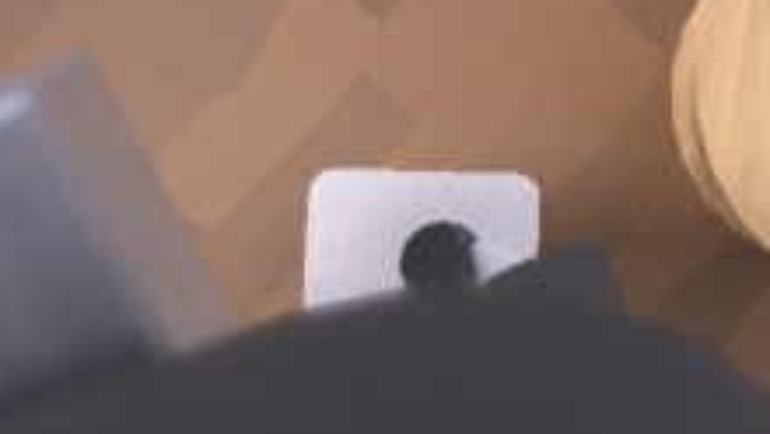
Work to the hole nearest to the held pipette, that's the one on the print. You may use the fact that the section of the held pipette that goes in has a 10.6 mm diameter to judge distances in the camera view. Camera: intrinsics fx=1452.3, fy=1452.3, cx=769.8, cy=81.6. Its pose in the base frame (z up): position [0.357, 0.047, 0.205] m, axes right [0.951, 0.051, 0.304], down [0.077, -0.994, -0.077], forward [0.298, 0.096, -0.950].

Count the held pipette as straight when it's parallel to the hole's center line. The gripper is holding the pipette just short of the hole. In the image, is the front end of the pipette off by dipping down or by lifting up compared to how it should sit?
up
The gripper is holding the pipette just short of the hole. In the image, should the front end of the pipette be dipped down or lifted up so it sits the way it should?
down
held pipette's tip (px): (479, 249)
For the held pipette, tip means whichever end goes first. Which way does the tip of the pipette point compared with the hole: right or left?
Left
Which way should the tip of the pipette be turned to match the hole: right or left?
Right
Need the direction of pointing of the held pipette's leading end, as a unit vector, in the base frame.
[-0.13, 0.22, -0.97]
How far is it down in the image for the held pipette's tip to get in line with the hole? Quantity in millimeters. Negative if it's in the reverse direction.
2.0
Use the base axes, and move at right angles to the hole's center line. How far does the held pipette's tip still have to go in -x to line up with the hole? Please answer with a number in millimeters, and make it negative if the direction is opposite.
3.8
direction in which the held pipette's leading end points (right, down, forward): [-0.40, -0.16, 0.90]
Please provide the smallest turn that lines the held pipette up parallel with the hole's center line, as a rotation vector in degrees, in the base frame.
[-13, -7, 0]
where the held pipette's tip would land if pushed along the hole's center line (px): (474, 247)
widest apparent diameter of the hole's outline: 87 px
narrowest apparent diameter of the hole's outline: 84 px
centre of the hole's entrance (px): (443, 263)
